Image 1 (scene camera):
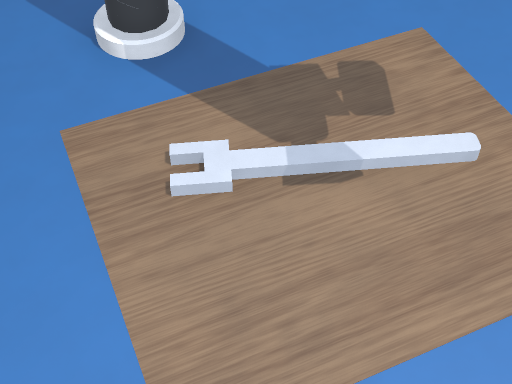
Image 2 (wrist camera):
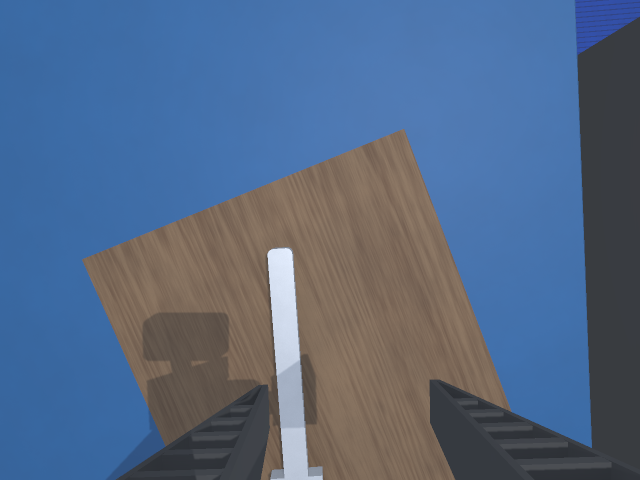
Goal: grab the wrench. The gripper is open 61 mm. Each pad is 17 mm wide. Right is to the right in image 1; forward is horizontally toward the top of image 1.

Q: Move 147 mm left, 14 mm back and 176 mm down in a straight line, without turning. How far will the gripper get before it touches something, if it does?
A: All the way
